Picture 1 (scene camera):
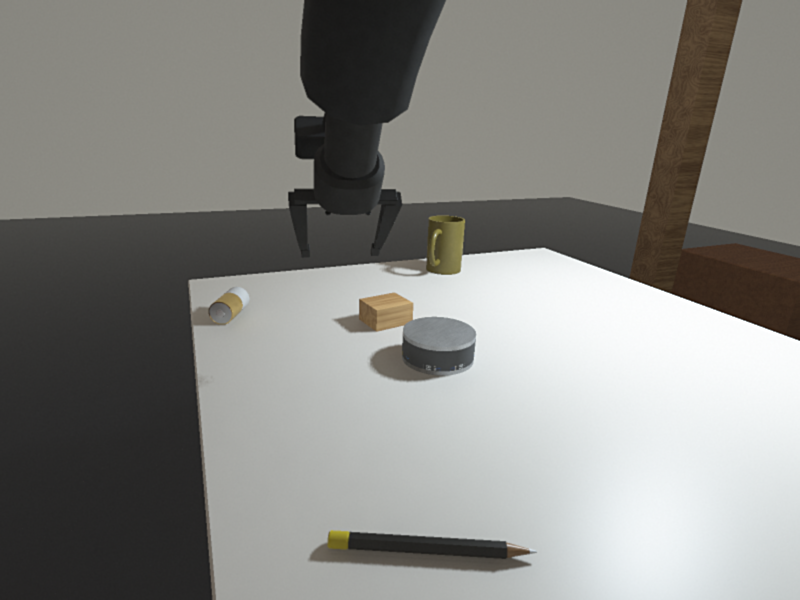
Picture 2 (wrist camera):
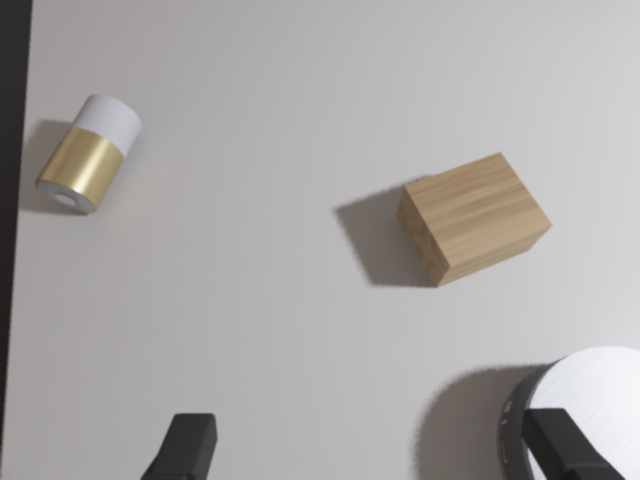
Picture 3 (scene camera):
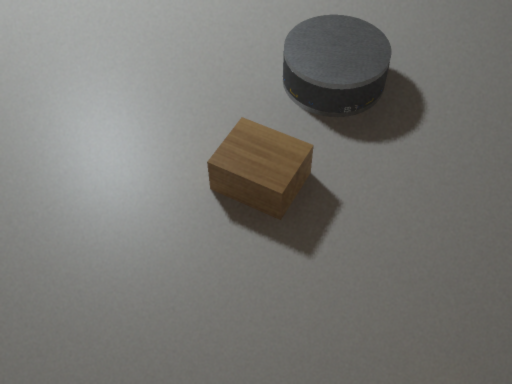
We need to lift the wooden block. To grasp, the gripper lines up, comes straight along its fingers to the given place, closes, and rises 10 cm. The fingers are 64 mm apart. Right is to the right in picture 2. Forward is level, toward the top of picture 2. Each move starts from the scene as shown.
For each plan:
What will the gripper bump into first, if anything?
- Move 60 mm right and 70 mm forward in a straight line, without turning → Nothing
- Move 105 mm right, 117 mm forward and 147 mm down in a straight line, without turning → The wooden block
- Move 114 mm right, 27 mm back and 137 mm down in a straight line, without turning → The can
